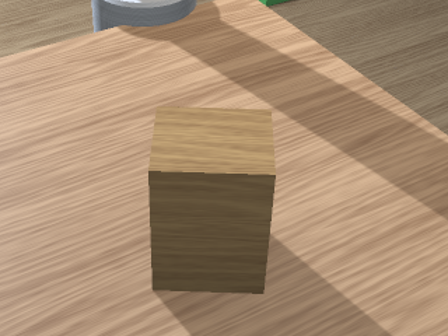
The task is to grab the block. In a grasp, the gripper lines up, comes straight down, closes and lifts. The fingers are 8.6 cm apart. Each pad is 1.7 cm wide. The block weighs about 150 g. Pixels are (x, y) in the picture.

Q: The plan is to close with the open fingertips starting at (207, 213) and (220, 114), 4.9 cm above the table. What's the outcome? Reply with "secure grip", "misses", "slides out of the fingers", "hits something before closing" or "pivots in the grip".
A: hits something before closing
